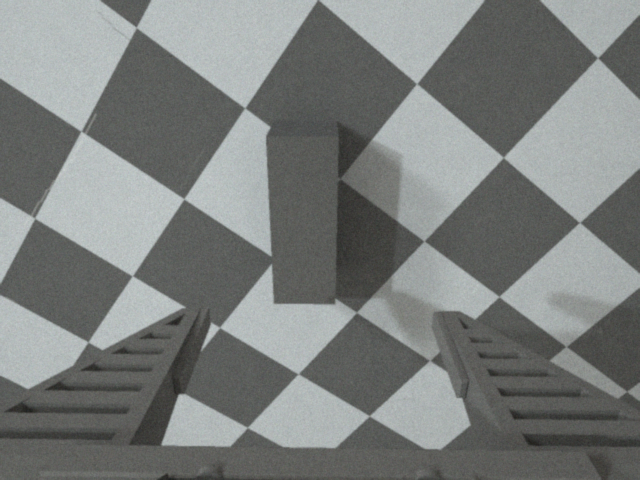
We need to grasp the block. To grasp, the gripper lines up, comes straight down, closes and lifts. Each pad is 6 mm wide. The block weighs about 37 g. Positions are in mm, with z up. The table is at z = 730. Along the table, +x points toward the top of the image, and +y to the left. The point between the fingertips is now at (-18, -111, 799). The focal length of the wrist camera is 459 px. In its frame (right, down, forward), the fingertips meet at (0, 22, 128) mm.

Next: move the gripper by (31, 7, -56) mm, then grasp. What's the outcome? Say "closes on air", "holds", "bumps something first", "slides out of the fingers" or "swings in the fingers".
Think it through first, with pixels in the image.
Open fingertips: (217, 157) and (388, 159)
Their height above the table: 14 mm
Way in: clear.
The fingers overlap it by 14 mm from their tips.
Width at the pads: 23 mm
Once gripped, the pads press on it head-on.
Weight: about 37 g
Center of mass: (304, 213), 21 mm horizontally from the middle of where it's gripped
The pads can hold that.
Answer: holds

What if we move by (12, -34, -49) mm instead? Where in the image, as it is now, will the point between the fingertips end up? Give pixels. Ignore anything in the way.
(414, 214)

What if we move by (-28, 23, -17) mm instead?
(253, 356)

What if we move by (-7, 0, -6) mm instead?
(321, 324)
